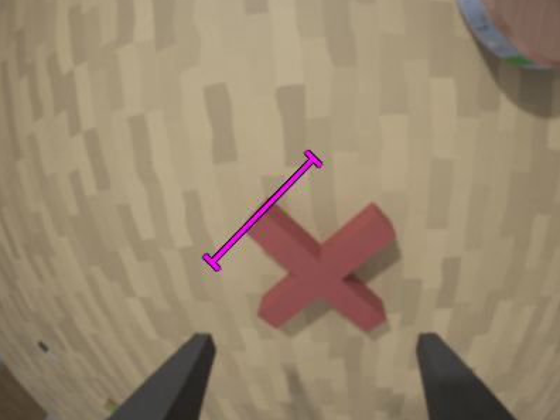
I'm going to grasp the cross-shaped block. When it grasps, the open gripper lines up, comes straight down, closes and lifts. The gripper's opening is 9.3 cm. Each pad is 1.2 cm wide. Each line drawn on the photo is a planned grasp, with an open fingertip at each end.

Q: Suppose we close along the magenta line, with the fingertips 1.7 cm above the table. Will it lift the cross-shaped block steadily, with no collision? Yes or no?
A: Yes
